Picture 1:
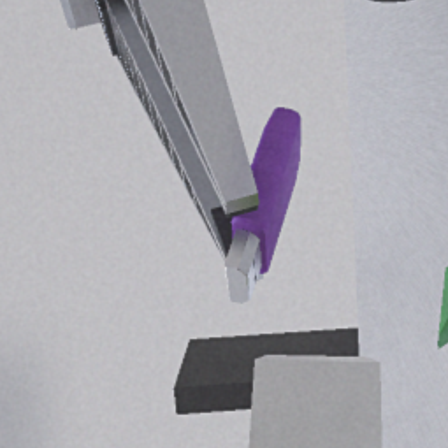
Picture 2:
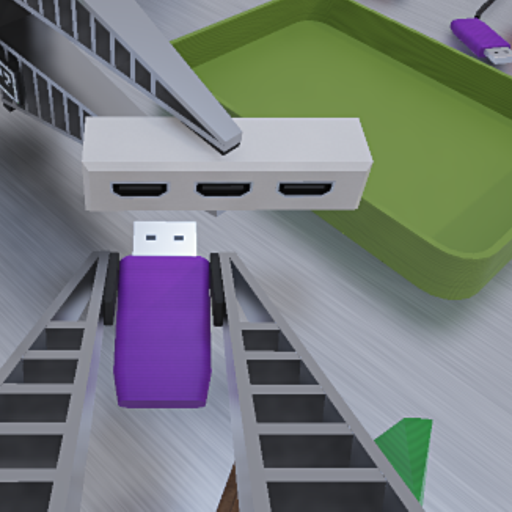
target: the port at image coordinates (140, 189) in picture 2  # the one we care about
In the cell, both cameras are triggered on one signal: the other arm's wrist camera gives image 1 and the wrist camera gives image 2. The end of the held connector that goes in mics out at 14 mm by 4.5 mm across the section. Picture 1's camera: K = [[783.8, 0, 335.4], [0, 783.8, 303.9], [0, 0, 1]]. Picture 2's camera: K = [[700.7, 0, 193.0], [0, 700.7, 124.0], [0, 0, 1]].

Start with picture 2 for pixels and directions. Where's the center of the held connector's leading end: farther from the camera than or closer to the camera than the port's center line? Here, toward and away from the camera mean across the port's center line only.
Closer
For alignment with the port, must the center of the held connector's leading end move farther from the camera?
Yes
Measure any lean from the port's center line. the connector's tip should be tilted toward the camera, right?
no
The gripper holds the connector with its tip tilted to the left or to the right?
The tip is tilted to the right.
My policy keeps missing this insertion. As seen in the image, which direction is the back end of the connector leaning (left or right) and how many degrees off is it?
Left, 2.3 degrees
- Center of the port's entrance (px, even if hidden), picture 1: (313, 391)
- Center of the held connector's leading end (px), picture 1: (237, 286)
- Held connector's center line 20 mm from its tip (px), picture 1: (264, 206)
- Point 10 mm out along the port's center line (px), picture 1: (314, 340)
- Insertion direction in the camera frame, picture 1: [-0.01, 0.86, -0.51]
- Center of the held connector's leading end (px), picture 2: (165, 225)
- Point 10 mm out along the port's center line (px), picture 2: (140, 218)
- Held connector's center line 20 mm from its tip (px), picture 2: (163, 309)
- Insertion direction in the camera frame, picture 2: [-0.05, -0.68, 0.73]
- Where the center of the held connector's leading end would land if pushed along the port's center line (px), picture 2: (162, 149)
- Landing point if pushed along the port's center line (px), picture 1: (227, 402)
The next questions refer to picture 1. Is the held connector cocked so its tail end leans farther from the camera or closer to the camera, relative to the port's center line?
Closer
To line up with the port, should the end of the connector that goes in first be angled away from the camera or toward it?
toward
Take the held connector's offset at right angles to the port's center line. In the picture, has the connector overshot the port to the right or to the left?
It has overshot to the left.
